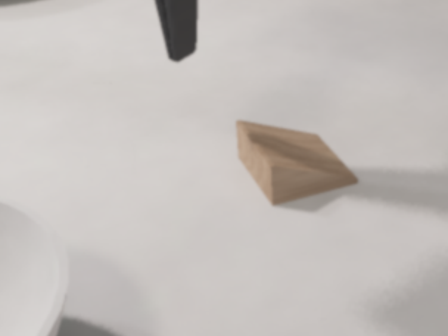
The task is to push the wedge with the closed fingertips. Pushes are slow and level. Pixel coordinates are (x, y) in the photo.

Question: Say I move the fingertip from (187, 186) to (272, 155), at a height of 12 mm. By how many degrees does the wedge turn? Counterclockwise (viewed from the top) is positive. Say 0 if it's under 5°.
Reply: 0
